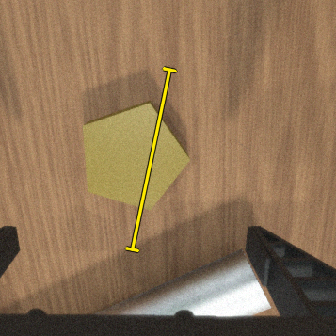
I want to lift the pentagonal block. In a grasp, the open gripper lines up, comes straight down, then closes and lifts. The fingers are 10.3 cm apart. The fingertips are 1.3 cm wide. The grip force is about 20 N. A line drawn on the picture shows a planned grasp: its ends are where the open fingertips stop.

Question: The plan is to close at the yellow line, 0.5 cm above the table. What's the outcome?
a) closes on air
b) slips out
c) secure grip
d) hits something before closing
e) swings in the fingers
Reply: c
